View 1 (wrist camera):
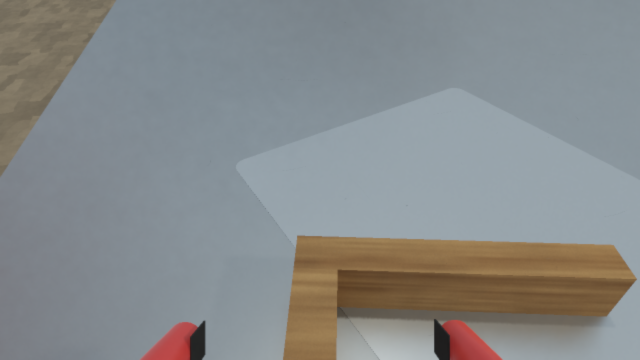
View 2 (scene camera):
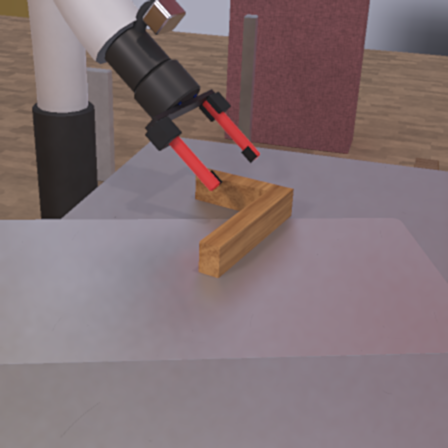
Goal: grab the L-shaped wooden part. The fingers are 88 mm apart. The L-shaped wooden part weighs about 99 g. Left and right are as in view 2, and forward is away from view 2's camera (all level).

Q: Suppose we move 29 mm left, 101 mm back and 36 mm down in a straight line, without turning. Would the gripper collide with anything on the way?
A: Yes.
